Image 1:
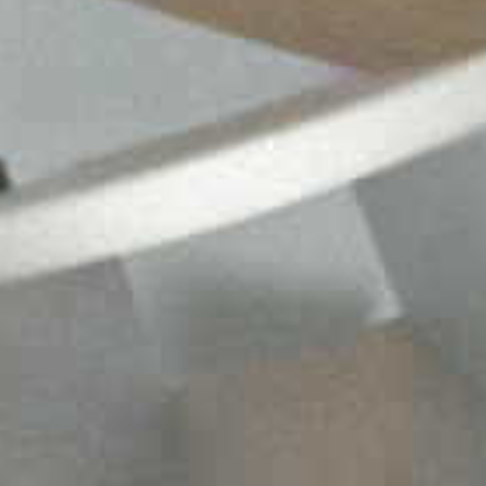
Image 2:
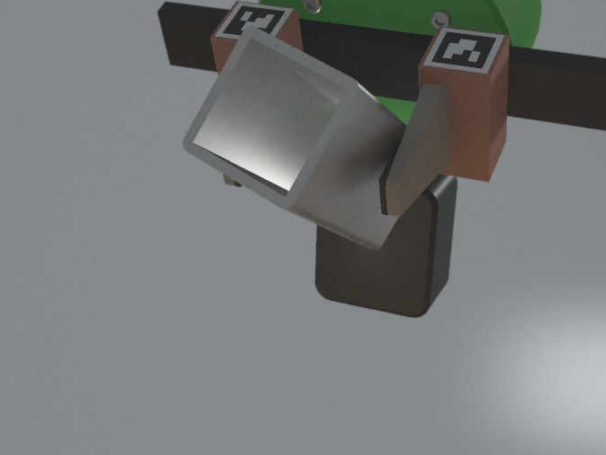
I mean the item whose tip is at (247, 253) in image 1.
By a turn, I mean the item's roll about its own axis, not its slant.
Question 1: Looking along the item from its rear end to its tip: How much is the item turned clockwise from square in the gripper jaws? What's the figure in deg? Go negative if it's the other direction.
-18
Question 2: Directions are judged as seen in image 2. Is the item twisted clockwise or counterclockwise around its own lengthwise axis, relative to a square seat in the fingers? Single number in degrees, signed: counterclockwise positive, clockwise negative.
-18
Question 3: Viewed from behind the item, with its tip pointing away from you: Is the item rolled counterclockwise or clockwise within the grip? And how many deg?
18 degrees counterclockwise
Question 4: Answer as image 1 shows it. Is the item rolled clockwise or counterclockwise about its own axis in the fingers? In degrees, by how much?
18 degrees counterclockwise
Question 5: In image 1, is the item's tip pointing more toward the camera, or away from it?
Away
